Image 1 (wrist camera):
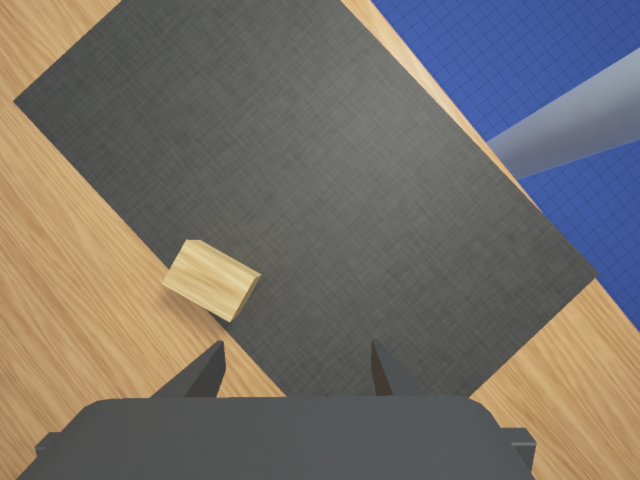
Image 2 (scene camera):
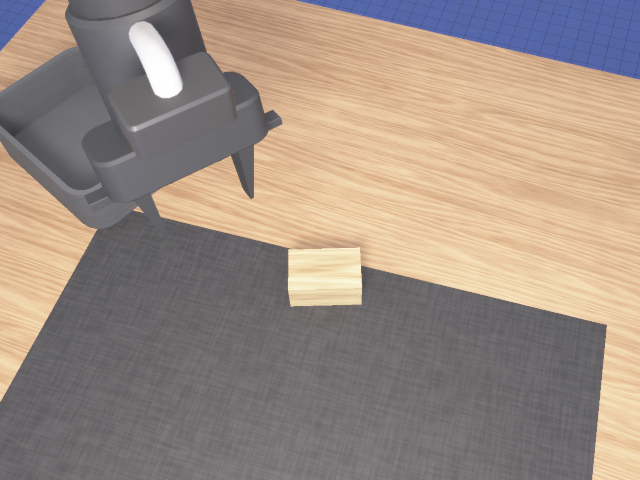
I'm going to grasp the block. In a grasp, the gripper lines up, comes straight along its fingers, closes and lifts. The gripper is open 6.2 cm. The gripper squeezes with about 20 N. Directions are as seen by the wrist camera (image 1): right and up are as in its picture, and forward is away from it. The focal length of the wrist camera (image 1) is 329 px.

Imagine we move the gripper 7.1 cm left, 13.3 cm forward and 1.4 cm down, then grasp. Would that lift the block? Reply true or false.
false

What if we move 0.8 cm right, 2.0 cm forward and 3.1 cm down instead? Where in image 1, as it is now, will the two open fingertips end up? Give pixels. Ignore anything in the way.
(253, 403) and (380, 402)

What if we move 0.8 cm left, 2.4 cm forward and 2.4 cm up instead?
(223, 289) and (347, 288)
